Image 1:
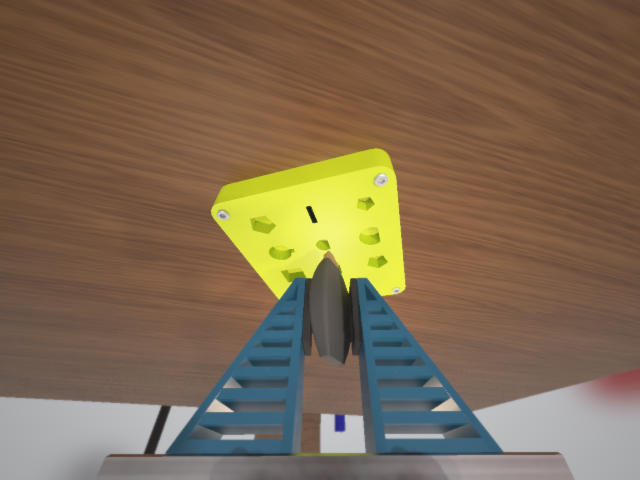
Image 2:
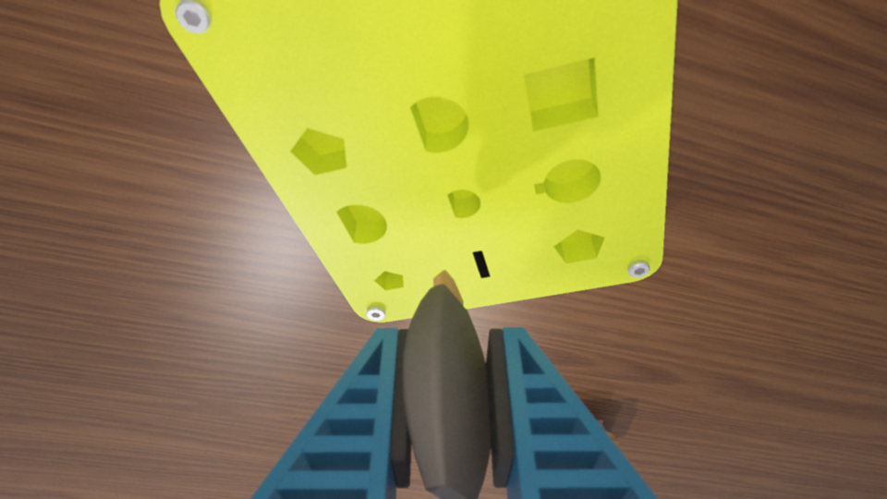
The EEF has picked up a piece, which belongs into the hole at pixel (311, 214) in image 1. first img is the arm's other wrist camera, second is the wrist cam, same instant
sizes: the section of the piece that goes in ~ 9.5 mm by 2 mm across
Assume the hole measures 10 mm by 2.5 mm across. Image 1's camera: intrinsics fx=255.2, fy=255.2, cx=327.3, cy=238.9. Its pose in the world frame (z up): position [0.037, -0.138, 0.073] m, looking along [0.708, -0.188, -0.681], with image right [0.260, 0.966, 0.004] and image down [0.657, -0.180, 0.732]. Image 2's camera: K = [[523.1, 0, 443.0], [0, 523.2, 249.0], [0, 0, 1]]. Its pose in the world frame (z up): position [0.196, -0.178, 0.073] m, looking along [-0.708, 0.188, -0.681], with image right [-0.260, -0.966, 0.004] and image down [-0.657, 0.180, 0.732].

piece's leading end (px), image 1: (330, 253)
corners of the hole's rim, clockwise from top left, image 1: (305, 206), (311, 205), (318, 222), (312, 223)
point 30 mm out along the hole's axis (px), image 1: (308, 273)
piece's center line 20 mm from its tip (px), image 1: (331, 295)
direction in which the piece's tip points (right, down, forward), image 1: [0.00, -0.73, 0.68]
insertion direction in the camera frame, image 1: [0.00, -0.73, 0.68]
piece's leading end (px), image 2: (448, 275)
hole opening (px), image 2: (481, 264)
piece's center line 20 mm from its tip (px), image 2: (449, 361)
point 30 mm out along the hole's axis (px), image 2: (489, 380)
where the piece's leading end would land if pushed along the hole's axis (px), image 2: (447, 232)
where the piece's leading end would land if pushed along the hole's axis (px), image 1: (330, 232)
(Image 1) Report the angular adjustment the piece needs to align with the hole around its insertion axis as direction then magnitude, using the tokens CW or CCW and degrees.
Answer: CW 14.1
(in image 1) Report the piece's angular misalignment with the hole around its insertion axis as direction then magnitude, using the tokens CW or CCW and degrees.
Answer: CCW 14.1
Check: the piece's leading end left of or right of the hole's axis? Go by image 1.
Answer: right
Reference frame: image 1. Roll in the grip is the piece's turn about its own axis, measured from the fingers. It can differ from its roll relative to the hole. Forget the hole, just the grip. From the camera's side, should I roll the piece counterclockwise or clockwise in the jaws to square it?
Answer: clockwise
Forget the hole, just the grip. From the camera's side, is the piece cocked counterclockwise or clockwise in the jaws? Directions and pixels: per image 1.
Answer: counterclockwise
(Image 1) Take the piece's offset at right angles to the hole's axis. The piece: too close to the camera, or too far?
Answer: Too far
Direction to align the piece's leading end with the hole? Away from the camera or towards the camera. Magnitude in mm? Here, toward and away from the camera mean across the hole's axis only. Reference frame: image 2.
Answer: away, 11.2 mm
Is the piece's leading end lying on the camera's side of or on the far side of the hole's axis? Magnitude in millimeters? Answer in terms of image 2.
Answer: camera's side, 11.2 mm
